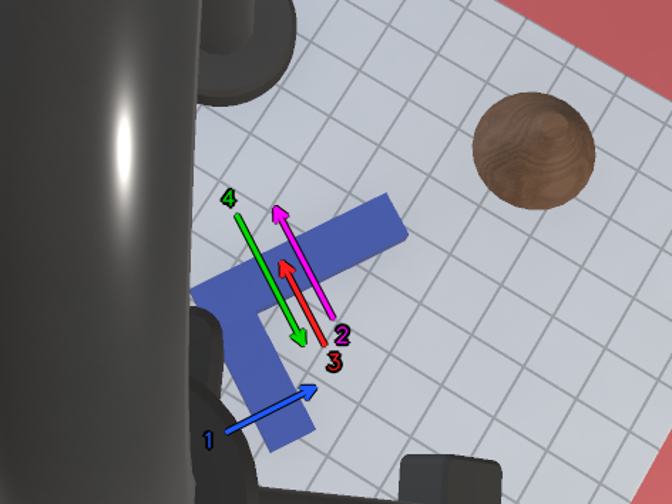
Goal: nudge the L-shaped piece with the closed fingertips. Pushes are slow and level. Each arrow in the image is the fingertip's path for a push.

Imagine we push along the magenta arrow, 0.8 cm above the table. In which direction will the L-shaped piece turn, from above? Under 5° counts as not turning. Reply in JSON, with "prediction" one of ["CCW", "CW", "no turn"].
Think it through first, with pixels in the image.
The push goes from (332, 317) to (275, 208).
In the image, it goes mostly up.
The center of mass is at (285, 307).
The push's line passes right of the center of mass.
Pushing up, right of the center of mass, turns it counterclockwise.
Answer: {"prediction": "CCW"}
